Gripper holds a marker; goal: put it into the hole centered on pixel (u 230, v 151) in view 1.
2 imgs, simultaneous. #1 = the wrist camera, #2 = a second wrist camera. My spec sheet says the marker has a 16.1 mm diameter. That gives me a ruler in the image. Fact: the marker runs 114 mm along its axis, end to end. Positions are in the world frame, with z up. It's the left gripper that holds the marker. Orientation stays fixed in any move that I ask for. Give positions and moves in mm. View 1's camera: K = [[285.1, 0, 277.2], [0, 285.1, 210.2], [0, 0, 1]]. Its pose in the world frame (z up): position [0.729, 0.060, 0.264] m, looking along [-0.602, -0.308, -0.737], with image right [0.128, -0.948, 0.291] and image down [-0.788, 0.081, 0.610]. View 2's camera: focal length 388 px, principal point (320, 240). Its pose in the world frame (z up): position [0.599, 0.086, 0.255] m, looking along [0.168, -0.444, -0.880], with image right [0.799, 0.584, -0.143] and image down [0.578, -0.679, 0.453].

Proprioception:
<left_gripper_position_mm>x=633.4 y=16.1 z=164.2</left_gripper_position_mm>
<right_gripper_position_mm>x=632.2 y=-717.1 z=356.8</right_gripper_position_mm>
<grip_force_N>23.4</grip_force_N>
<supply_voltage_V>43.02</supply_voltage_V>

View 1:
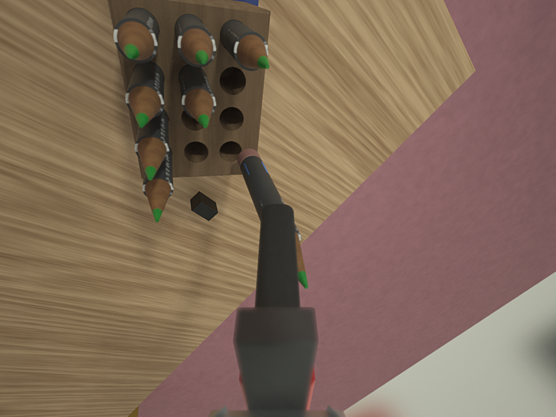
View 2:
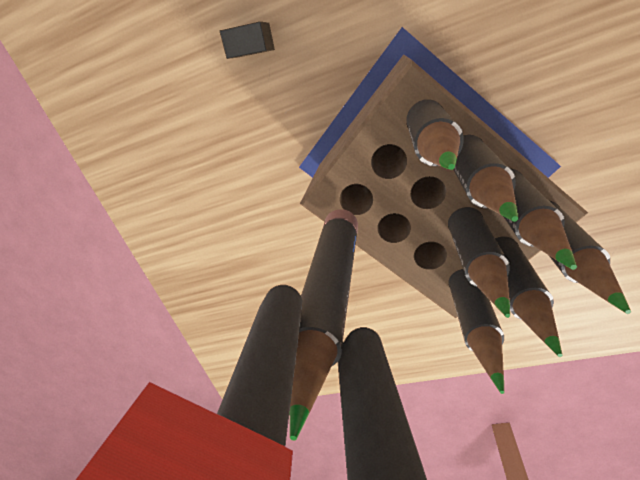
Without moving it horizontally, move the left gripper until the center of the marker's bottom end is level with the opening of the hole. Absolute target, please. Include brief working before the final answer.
Now at x=633.4 y=16.1 z=164.2
Move by x=0.0 y=0.0 z=-10.9
x: 633.4 + 0.0 = 633.4
y: 16.1 + 0.0 = 16.1
z: 164.2 - 10.9 = 153.3
Answer: x=633.4 y=16.1 z=153.3
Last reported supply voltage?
43.02 V
